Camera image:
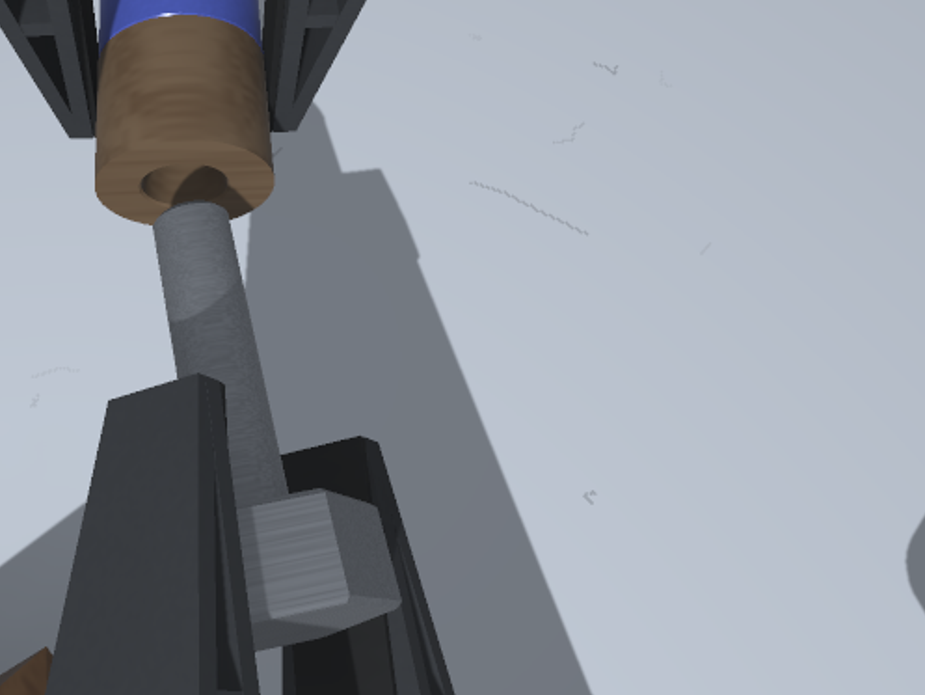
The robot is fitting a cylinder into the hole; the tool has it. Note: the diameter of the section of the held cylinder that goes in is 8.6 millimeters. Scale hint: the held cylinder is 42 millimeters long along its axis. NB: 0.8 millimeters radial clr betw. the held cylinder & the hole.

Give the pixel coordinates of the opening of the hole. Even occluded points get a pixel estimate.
(184, 186)

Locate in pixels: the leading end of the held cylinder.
(189, 216)

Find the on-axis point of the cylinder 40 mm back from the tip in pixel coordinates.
(264, 611)

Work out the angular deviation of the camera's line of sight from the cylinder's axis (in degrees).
63°

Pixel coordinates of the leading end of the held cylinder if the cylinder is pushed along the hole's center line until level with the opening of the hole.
(188, 180)

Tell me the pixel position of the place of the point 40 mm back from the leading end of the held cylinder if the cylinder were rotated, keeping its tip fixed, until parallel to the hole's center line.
(202, 620)

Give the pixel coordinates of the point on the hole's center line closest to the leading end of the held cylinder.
(185, 222)

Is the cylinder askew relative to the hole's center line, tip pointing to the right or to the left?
Left

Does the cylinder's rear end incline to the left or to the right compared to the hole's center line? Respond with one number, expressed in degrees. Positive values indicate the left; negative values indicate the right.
-8

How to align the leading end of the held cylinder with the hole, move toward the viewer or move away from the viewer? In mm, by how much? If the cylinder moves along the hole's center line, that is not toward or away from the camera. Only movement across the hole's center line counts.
Away, 1.5 mm

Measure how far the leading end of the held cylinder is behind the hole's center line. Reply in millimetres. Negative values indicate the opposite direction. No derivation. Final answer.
-1.5

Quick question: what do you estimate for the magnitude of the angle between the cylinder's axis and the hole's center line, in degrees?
8°
